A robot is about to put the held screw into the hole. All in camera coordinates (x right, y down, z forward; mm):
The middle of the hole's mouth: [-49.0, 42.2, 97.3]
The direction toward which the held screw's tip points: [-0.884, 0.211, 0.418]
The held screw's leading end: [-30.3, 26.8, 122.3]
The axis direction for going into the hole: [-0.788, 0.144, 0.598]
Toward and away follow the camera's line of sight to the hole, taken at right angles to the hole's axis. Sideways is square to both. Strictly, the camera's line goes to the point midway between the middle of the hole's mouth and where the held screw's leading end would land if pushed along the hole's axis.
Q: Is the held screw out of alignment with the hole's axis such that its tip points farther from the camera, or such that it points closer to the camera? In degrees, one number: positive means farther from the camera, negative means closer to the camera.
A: -10
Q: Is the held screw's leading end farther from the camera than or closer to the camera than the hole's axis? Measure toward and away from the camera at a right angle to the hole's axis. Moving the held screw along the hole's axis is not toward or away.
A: Farther
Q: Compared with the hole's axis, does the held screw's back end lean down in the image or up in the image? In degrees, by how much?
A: 7° up
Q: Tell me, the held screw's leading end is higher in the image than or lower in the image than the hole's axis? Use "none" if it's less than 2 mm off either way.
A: Higher
